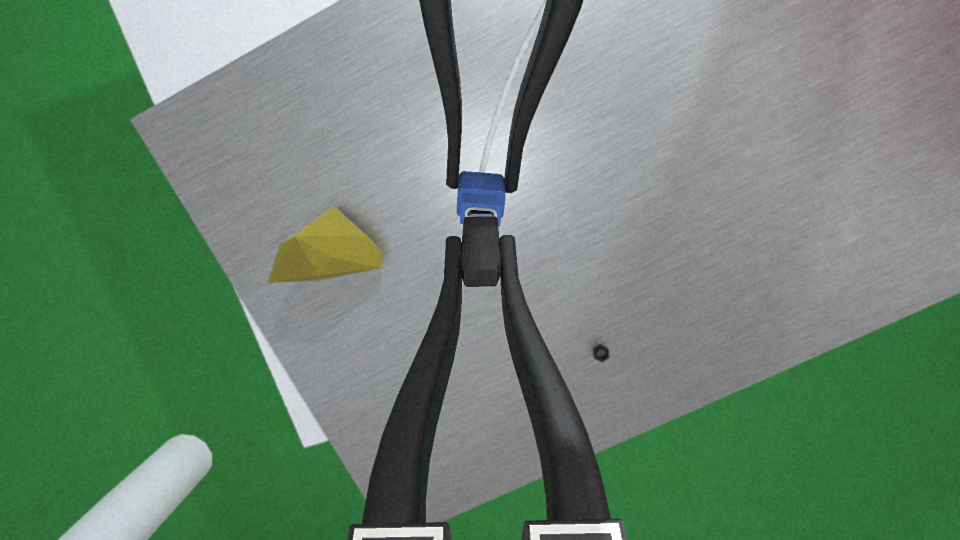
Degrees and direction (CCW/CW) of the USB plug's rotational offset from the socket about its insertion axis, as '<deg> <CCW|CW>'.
6 CCW

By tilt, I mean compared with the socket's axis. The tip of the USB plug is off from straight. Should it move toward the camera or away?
toward

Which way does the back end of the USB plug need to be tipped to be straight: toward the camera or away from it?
The back end needs to be tipped away from the camera.

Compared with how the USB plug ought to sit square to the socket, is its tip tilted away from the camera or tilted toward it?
Away from the camera
